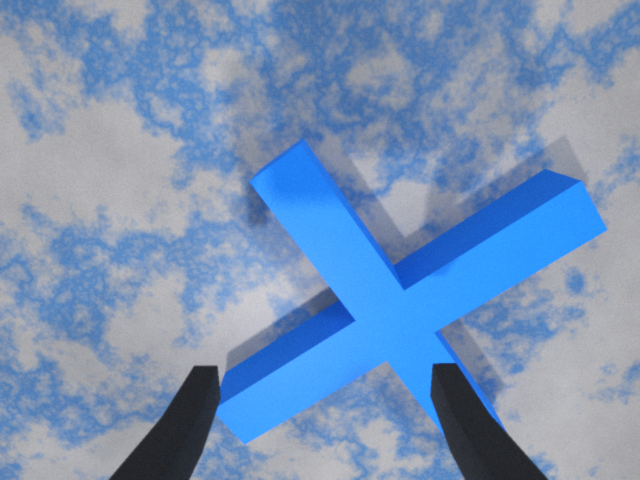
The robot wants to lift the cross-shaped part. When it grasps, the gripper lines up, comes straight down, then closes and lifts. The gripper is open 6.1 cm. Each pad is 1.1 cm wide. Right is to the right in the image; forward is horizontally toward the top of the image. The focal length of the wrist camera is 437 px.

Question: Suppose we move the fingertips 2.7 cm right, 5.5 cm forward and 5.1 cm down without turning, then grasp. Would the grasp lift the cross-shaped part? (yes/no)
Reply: no

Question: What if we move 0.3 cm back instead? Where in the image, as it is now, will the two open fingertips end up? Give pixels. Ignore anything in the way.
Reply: (220, 391) and (430, 389)

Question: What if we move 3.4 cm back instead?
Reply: (227, 473) and (422, 472)

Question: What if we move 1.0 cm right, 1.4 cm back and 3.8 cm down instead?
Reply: (269, 351) and (430, 349)

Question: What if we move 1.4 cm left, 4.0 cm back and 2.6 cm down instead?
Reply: (204, 429) and (367, 428)
